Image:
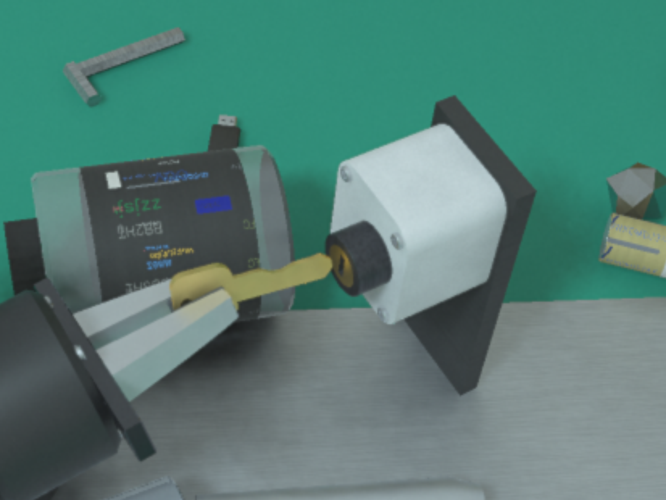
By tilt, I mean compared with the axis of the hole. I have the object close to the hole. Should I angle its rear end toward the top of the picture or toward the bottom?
Bottom

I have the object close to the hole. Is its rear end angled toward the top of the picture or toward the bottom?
Top

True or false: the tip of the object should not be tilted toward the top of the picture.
False

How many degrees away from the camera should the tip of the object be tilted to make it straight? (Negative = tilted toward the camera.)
9°

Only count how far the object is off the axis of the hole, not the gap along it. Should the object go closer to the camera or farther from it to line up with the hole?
Closer

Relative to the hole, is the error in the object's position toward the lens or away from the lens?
Away from the lens

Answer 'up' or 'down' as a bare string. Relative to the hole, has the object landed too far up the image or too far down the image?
up
